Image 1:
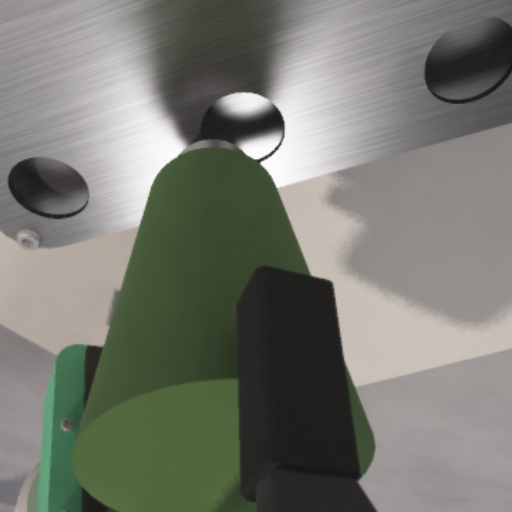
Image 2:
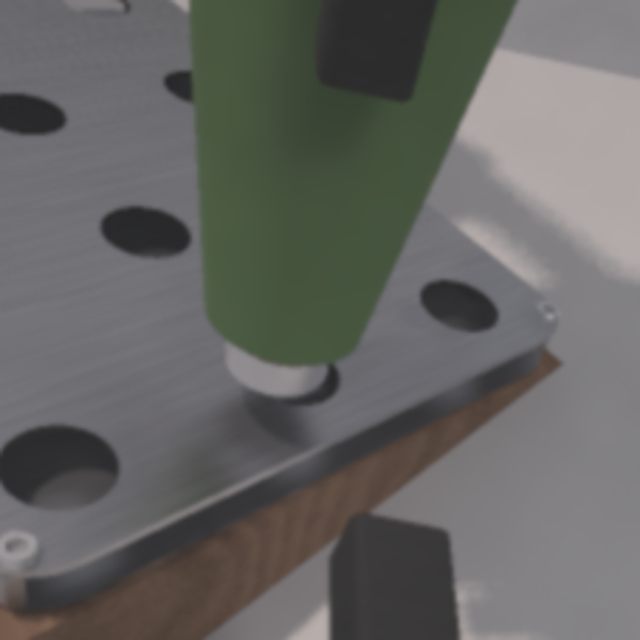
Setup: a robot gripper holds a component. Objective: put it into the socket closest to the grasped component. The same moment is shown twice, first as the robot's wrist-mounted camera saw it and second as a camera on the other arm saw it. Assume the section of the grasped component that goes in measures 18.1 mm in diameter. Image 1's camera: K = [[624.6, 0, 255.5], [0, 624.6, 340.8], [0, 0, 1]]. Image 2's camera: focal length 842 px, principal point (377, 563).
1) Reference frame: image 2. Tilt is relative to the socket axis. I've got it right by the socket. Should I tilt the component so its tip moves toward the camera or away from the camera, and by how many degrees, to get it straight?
Tip away from the camera, 4°
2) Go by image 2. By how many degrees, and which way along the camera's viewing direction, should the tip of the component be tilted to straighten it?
4° away from the camera
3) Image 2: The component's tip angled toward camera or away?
toward
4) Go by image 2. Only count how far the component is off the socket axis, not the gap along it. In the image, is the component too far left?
Yes
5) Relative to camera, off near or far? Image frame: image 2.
Near
